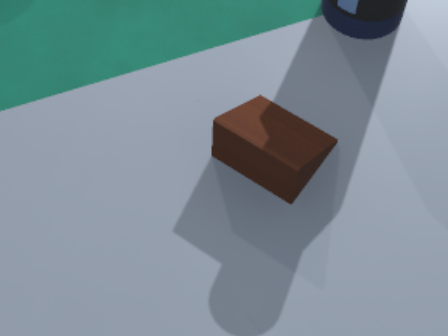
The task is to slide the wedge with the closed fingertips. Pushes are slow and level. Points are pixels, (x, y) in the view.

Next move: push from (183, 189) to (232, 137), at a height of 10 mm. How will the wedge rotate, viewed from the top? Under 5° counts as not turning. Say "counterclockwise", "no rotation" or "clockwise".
clockwise
